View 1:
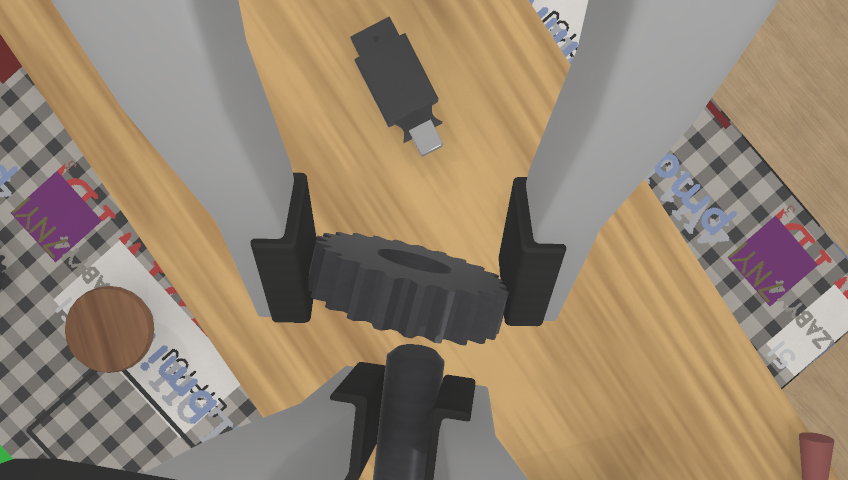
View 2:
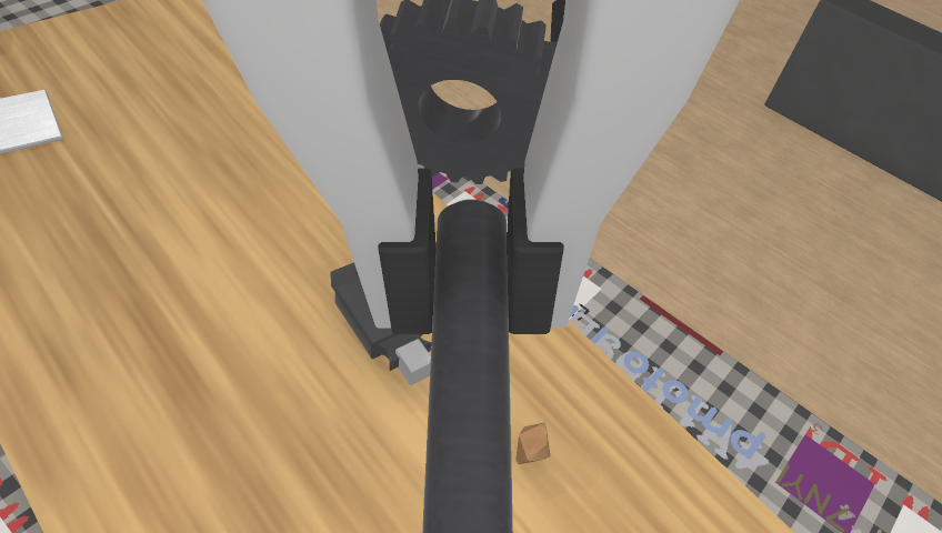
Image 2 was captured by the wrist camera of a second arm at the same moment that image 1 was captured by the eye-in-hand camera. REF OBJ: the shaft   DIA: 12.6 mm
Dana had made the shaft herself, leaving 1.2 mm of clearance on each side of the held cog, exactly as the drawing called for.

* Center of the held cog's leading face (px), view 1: (402, 305)
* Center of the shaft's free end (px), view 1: (416, 351)
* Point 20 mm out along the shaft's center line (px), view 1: (427, 260)
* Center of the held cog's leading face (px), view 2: (459, 112)
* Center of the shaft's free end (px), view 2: (471, 214)
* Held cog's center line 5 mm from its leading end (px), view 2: (464, 93)
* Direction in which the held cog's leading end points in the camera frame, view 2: [-0.15, 0.81, -0.56]
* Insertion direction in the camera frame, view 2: [-0.01, 0.83, -0.56]
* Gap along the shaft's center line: 13 mm
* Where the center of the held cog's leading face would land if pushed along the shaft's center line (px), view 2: (458, 167)
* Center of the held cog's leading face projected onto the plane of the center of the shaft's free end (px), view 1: (395, 369)

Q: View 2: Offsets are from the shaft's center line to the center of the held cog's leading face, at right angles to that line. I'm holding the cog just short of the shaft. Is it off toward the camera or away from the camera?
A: It's off toward the camera.

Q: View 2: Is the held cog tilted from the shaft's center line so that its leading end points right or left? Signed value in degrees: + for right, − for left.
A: -8

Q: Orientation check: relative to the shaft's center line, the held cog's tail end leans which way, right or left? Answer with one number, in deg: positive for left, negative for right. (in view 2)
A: -8

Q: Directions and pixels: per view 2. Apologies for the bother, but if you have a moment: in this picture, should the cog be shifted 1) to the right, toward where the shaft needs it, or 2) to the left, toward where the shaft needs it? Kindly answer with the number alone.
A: 1

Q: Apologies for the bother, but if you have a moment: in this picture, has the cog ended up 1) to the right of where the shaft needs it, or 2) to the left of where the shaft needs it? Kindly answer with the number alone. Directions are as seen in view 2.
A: 2

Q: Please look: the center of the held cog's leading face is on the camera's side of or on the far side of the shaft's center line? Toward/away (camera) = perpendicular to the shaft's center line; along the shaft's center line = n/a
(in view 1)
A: Camera's side

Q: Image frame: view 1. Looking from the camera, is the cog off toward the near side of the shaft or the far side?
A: Near side
